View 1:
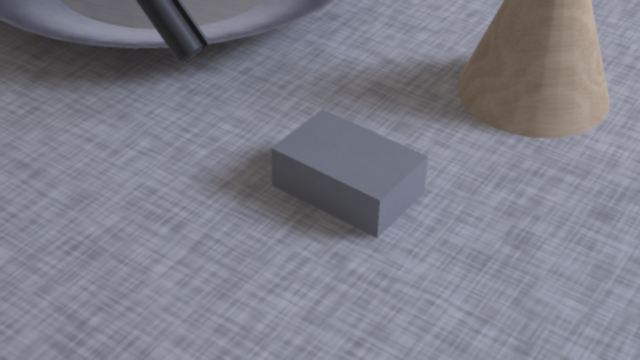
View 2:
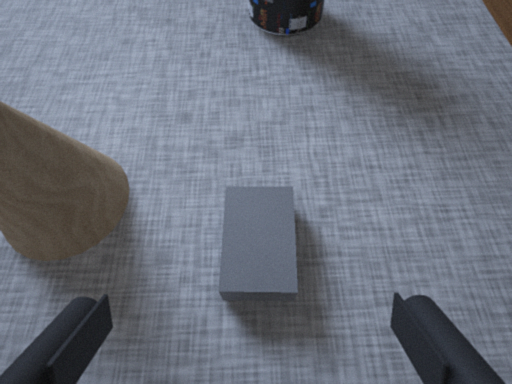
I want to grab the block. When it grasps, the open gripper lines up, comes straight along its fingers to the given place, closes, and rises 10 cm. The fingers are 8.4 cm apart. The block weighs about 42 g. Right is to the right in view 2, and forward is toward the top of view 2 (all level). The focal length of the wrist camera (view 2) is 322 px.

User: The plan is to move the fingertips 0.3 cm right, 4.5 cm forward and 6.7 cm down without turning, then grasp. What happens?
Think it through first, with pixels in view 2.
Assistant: Open fingertips: [185, 245] and [338, 244]
Their height above the table: 1.0 cm
Way in: clear.
The fingers overlap it by 2.2 cm from their tips.
Width at the pads: 3.7 cm
Once gripped, the pads press on it head-on.
Weight: about 42 g
Center of mass: [259, 242]
The pads can hold that.
Answer: It's held firmly, and lifts cleanly.

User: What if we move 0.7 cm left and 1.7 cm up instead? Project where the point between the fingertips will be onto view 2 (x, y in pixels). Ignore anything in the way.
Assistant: [221, 298]

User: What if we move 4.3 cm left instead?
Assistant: [109, 310]

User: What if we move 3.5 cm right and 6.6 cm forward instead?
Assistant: [339, 134]

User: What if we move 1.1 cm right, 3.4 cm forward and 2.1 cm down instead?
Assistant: [279, 232]
